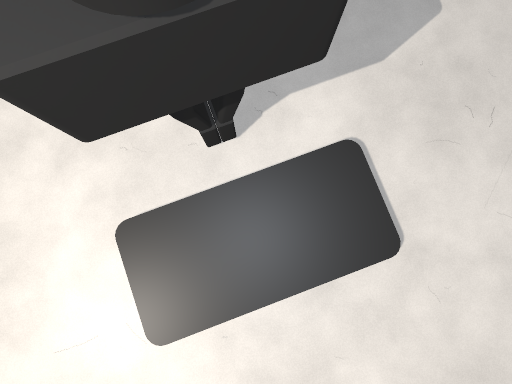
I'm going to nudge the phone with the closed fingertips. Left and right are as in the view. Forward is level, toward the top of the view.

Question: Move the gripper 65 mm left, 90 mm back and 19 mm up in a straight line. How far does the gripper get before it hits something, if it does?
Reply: All the way
